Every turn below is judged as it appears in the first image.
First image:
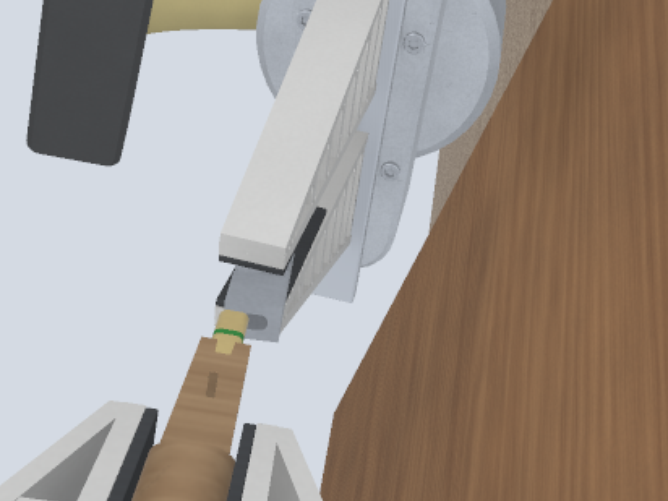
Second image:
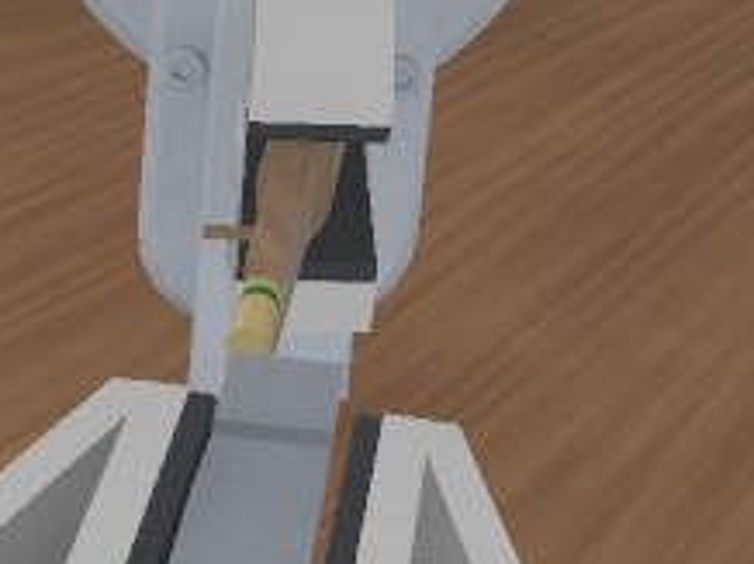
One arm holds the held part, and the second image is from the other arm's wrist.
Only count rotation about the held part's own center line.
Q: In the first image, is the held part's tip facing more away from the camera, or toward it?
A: away
